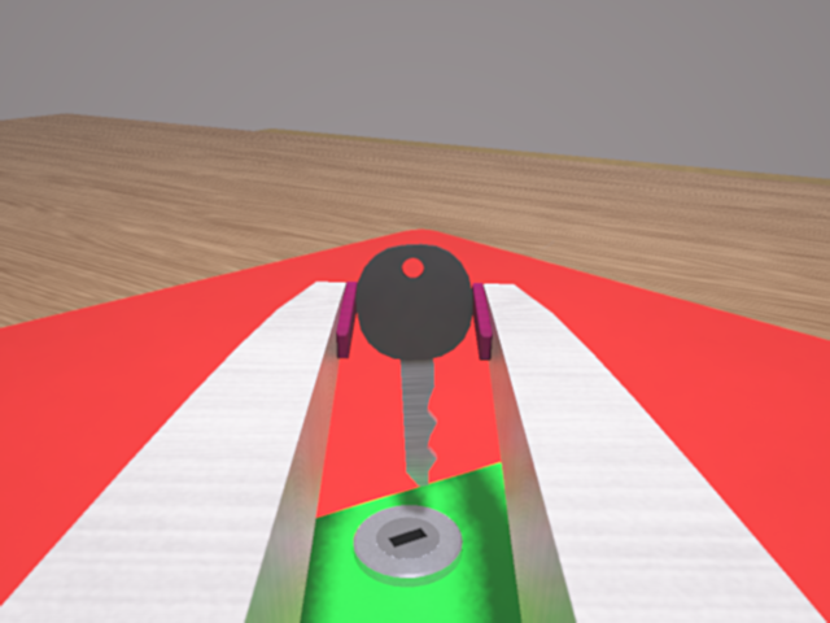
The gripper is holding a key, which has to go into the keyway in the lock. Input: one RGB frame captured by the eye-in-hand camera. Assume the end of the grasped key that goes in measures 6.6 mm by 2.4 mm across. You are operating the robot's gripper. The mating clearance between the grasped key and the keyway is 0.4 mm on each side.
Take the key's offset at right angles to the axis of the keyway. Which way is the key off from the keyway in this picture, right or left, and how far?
Right, 3 mm
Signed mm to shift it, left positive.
3 mm
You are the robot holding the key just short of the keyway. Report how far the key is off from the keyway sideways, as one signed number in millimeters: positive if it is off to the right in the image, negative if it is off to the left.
+3 mm
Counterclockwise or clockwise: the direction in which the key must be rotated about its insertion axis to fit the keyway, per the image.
counterclockwise
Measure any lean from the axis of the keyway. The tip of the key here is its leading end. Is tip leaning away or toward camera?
toward
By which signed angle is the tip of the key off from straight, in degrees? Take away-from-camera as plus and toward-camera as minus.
-11.1°
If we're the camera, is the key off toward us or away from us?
away from us
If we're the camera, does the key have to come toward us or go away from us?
toward us
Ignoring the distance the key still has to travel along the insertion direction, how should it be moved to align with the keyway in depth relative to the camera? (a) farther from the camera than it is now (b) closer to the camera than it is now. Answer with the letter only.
b
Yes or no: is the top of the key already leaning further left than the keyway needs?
yes
